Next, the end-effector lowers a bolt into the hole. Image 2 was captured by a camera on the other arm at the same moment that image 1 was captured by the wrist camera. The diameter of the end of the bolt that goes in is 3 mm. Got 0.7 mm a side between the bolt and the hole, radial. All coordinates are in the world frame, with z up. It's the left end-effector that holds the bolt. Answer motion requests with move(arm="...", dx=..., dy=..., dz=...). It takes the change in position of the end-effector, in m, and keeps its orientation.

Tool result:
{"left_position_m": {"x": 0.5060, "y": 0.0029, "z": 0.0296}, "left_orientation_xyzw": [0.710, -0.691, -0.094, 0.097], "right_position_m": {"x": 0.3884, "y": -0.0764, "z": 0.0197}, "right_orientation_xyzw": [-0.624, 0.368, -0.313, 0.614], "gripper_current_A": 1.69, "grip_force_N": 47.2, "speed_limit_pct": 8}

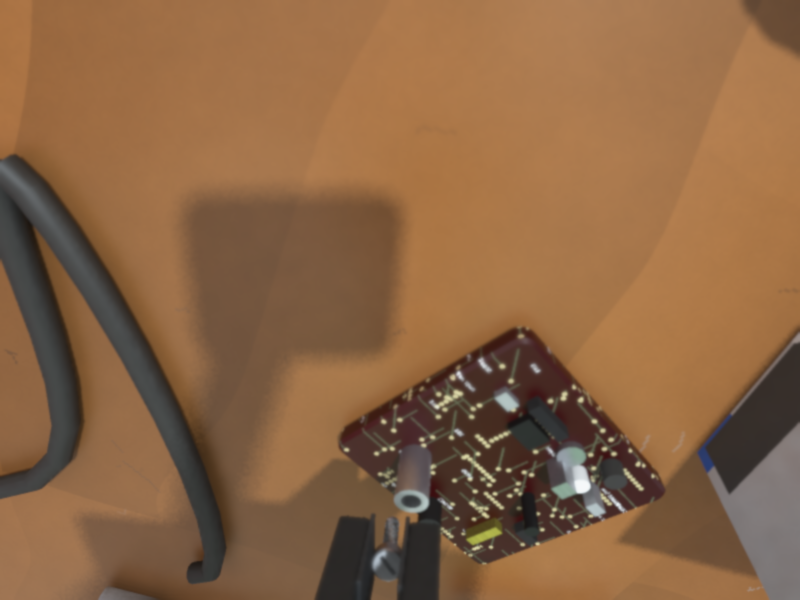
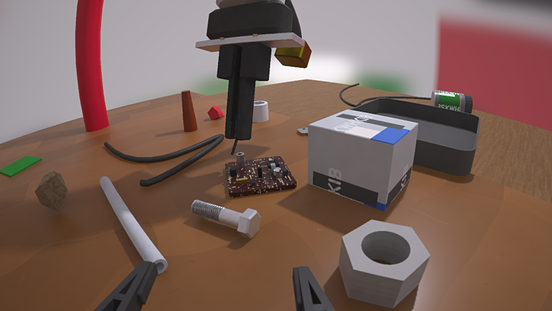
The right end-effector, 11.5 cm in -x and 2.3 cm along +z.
move(arm="right", dx=-0.1150, dy=0.0000, dz=0.0230)
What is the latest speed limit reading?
8%
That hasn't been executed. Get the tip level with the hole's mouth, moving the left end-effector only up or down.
move(arm="left", dx=0.0000, dy=0.0000, dz=-0.0009)
